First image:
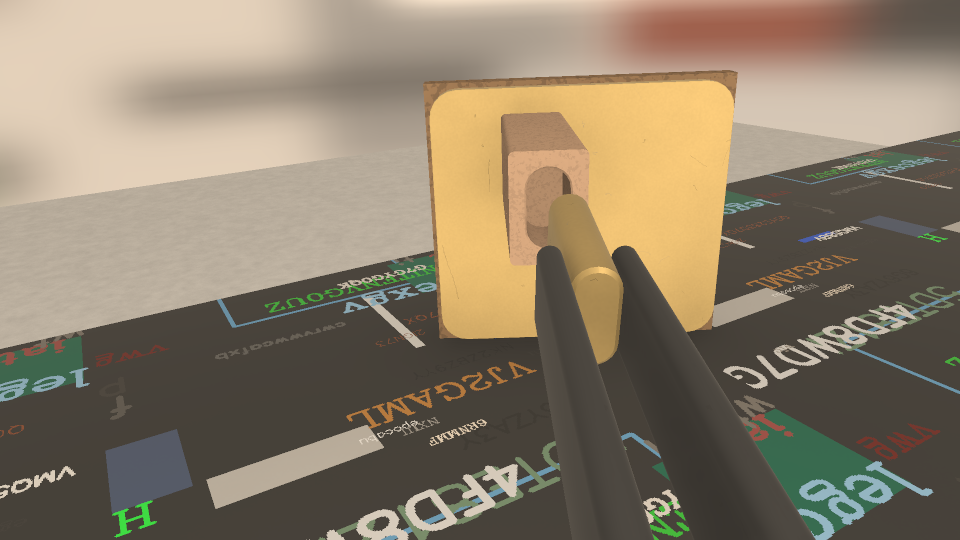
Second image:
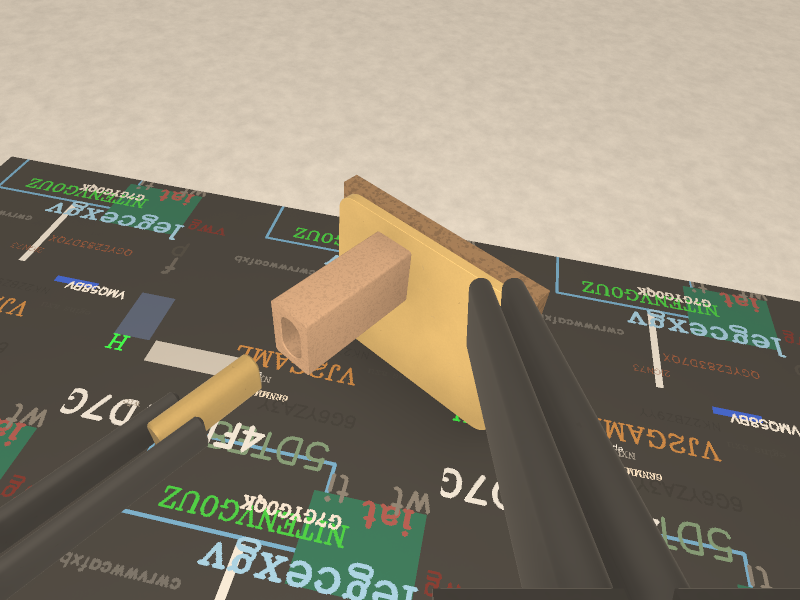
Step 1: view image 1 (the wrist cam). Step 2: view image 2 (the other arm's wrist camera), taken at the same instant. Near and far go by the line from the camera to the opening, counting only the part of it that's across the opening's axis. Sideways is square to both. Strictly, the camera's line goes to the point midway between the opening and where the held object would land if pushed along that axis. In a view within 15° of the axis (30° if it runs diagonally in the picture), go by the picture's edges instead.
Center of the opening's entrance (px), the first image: (548, 209)
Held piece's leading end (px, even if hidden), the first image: (567, 233)
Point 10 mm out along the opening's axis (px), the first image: (552, 221)
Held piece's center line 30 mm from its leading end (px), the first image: (586, 293)
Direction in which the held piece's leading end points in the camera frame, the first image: [0.00, -0.41, 0.91]
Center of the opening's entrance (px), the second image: (290, 338)
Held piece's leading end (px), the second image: (253, 370)
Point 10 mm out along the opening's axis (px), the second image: (270, 353)
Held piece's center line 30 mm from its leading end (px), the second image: (183, 423)
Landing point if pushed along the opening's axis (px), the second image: (294, 341)
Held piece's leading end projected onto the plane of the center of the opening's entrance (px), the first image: (557, 207)
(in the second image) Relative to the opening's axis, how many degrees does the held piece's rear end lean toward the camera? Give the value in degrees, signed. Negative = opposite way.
-2.1
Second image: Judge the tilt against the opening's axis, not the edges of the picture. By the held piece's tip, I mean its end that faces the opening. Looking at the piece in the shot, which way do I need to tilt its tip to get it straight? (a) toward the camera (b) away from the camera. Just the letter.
b
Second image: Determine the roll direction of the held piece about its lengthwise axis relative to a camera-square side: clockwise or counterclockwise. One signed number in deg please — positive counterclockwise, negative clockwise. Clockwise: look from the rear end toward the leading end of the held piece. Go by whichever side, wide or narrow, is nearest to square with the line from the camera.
31.0
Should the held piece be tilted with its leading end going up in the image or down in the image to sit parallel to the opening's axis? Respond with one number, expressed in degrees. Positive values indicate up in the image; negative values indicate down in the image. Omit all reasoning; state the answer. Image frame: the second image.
-1.0
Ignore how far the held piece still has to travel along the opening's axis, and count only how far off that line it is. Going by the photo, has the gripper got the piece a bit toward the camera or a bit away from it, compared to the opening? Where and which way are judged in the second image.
A bit toward the camera, 1.5 mm.
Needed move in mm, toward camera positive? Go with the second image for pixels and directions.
-1.5 mm
